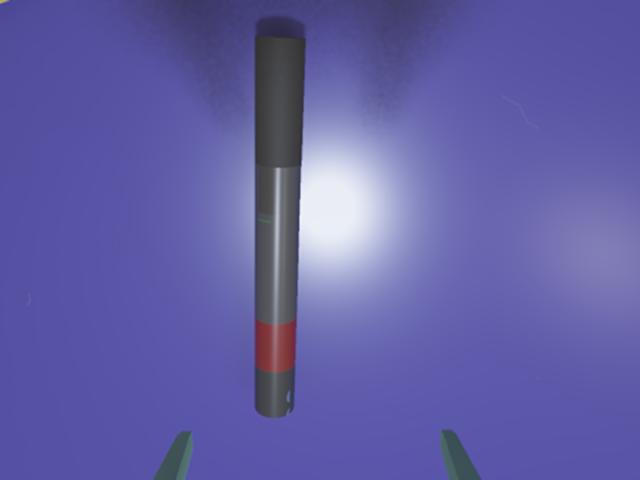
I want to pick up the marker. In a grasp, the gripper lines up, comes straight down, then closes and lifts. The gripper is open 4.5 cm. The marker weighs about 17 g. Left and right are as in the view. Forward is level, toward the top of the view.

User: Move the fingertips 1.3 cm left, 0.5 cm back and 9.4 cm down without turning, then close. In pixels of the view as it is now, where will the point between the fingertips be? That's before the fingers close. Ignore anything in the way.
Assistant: (276, 259)

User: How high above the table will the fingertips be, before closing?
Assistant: 2.0 cm

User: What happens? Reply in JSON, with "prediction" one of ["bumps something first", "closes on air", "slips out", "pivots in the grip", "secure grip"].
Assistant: {"prediction": "closes on air"}

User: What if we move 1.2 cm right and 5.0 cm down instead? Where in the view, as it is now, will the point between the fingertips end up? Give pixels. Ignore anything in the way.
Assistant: (360, 308)

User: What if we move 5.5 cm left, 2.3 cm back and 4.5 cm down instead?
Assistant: (110, 394)

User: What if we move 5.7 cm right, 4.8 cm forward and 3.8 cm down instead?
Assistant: (580, 132)
